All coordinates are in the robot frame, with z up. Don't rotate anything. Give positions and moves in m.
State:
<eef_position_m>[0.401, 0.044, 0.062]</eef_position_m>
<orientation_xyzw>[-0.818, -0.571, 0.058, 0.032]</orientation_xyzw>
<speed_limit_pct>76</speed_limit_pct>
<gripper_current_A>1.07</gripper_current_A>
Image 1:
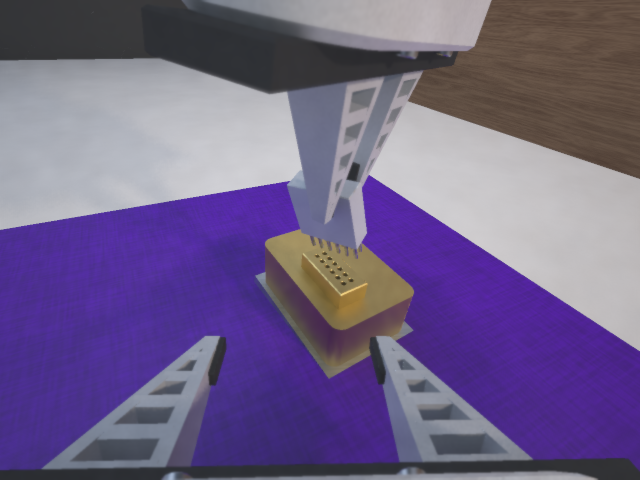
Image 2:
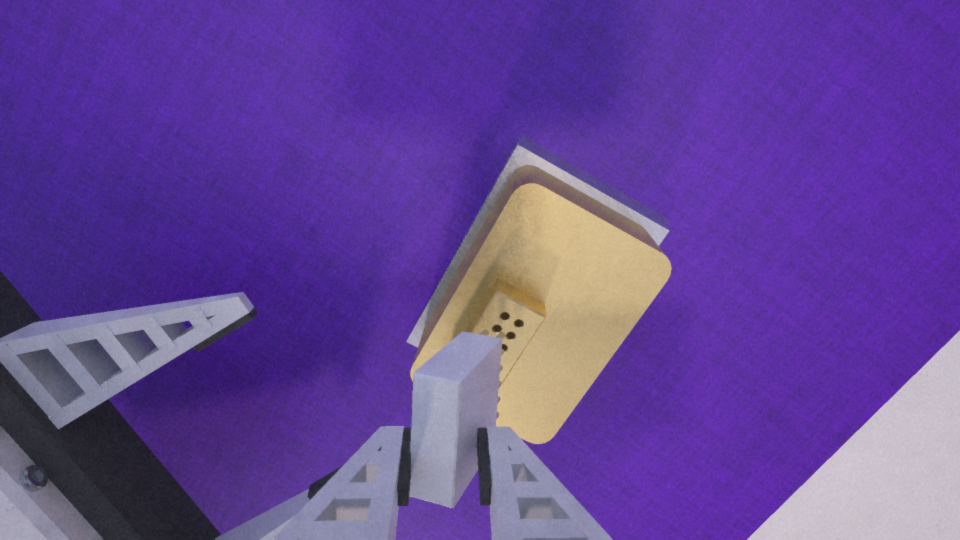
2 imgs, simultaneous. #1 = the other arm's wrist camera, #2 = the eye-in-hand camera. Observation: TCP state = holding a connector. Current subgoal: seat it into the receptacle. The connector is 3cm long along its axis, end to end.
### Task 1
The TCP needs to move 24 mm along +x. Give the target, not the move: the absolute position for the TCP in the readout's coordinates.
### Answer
[0.425, 0.044, 0.062]

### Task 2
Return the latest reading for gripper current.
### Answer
1.07 A
